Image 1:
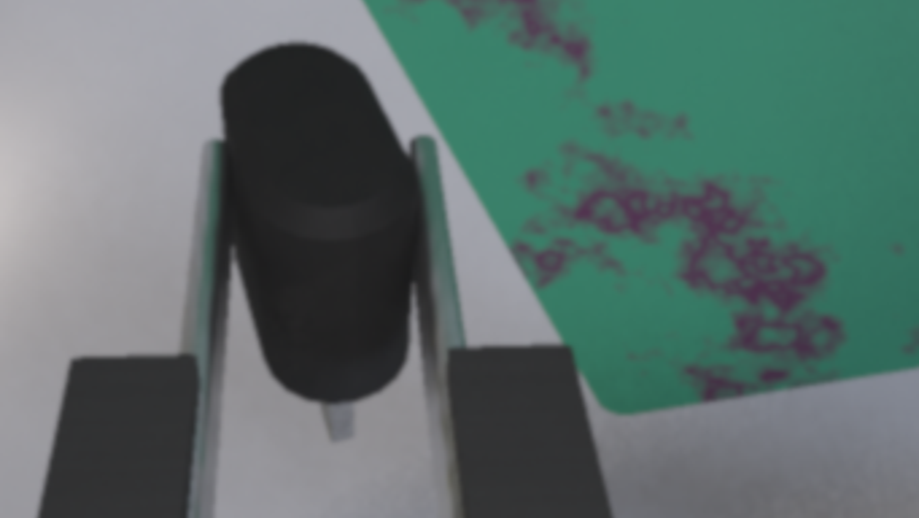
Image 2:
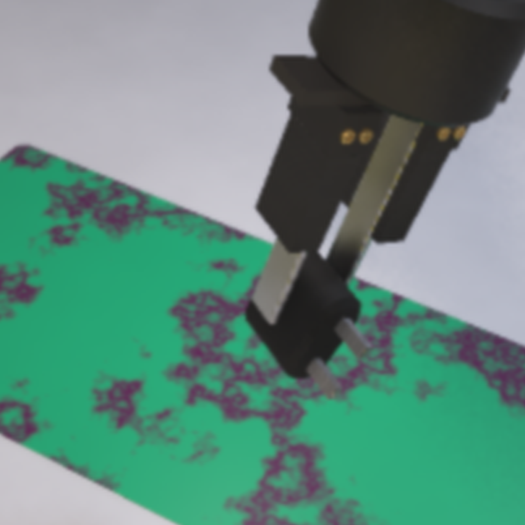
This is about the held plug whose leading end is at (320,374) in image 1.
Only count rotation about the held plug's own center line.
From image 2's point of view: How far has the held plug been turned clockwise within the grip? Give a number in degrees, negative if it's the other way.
15
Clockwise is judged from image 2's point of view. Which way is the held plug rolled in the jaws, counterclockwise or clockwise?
Clockwise
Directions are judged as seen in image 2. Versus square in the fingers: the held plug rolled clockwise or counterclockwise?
Clockwise
